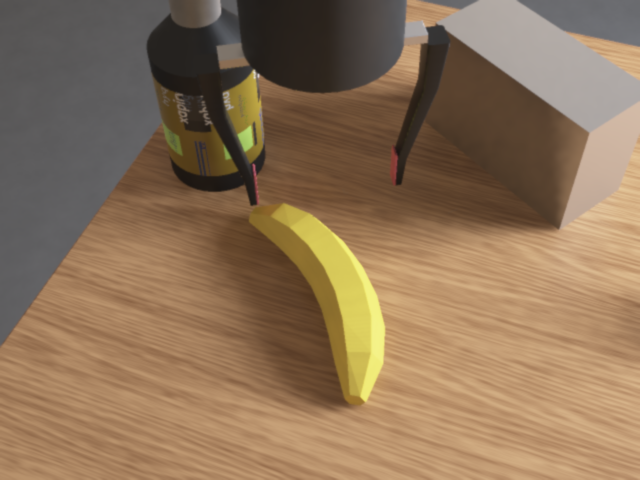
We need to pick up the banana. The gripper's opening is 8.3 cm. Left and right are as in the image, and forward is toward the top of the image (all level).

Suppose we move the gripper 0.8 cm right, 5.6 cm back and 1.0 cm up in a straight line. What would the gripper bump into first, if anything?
Nothing
